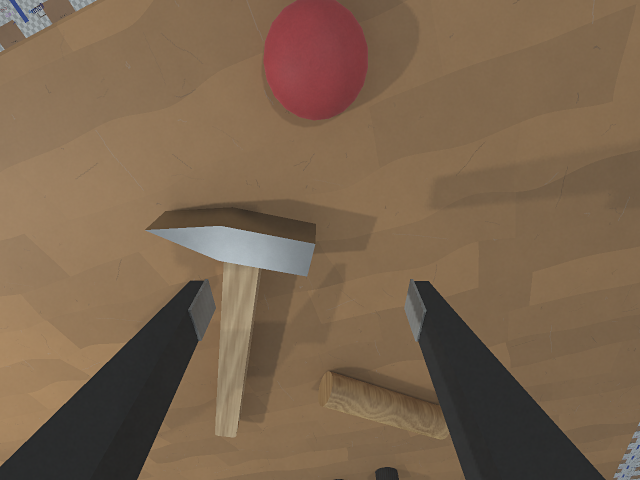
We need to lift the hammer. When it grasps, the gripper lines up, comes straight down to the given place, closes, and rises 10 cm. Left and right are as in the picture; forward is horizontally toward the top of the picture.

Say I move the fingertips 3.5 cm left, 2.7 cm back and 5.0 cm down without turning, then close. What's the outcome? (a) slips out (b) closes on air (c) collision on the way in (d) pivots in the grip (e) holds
a
